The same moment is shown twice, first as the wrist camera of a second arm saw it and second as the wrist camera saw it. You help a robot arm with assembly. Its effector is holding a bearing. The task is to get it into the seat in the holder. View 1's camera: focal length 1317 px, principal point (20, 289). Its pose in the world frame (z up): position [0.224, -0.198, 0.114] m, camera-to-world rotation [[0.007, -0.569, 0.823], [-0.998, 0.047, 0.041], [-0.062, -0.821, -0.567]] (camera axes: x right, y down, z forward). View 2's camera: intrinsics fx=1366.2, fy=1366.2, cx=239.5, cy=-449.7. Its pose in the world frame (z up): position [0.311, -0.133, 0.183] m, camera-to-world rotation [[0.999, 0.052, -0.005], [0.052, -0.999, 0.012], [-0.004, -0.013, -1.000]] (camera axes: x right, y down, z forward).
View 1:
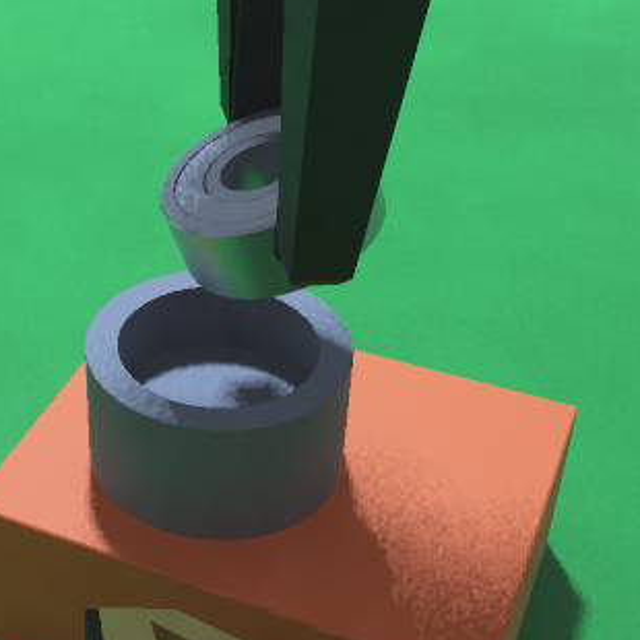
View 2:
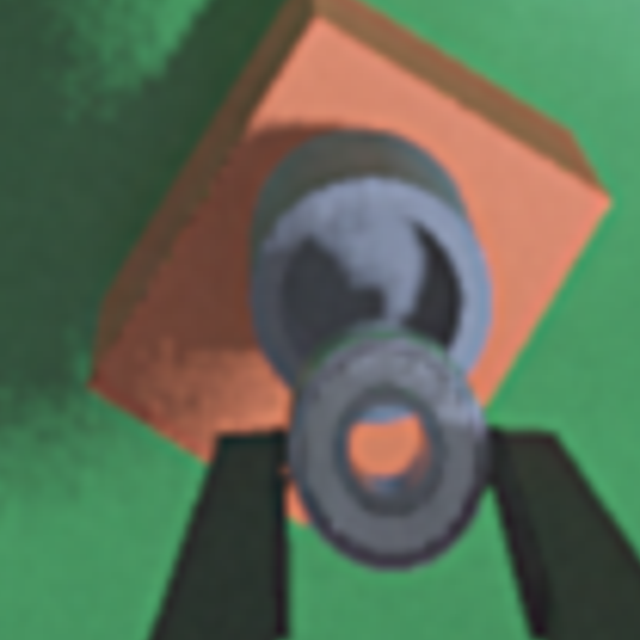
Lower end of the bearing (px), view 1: (283, 229)
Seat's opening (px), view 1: (217, 343)
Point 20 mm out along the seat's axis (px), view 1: (222, 167)
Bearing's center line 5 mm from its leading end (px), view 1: (266, 188)
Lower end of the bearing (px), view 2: (381, 431)
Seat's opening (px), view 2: (371, 301)
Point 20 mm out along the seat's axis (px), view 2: (391, 416)
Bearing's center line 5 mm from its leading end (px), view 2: (386, 443)
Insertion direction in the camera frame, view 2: [0.00, 0.01, 1.00]
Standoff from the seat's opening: 12.9 mm
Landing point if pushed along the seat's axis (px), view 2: (369, 356)
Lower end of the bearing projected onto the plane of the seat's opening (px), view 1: (276, 340)

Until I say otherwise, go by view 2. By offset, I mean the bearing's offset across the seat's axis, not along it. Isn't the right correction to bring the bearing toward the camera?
Yes

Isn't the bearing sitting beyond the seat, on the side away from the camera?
Yes

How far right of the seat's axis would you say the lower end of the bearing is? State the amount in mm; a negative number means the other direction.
-1.2

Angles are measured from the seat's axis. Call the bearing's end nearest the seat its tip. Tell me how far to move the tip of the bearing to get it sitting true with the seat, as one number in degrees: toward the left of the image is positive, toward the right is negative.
-3°

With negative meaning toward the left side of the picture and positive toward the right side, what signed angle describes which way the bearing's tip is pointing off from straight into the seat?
-3°

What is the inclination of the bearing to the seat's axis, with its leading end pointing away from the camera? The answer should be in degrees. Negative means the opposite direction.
21

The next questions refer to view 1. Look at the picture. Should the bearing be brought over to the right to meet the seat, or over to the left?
left

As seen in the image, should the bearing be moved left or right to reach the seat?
Left
